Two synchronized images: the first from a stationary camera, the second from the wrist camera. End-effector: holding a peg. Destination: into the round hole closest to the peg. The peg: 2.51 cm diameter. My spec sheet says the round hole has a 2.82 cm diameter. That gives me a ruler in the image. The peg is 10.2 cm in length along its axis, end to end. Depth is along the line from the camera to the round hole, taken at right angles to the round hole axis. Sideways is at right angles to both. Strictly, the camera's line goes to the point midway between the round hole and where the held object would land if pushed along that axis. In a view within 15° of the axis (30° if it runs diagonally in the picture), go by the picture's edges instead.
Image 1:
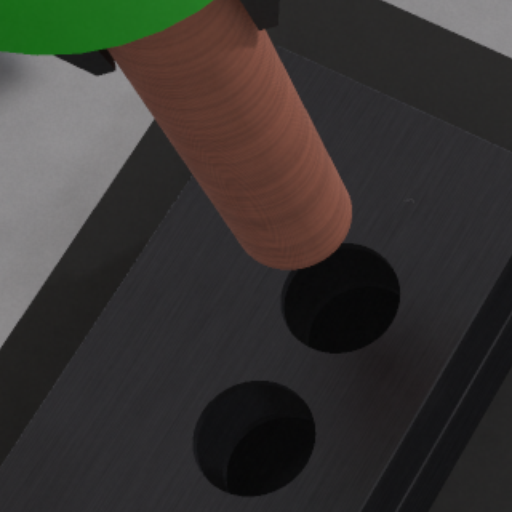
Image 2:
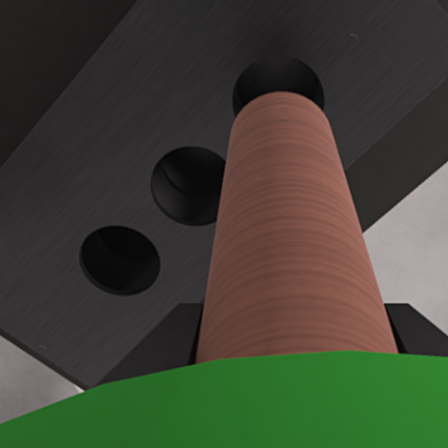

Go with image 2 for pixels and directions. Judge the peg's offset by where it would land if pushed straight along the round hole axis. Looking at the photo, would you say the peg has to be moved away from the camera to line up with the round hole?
Yes
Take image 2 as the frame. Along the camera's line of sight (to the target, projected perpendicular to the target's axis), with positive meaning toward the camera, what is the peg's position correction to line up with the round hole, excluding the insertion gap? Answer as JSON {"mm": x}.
{"mm": -1.4}
